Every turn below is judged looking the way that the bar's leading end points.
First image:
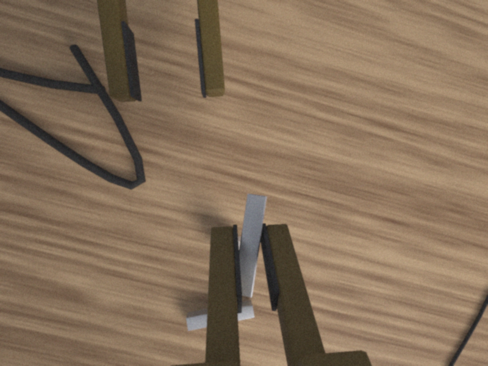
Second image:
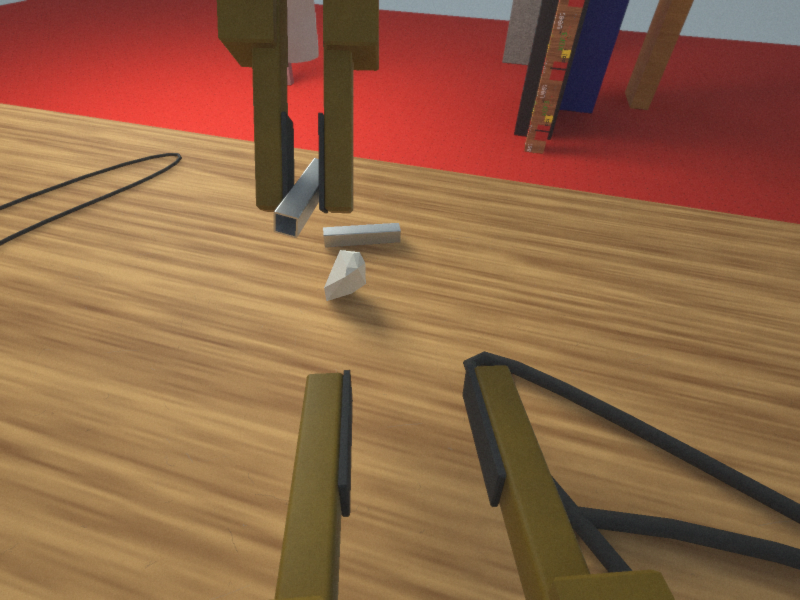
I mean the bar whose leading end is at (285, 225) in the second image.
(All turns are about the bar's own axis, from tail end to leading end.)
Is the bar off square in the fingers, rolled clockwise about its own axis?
no
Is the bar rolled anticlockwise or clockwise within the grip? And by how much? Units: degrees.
11° anticlockwise
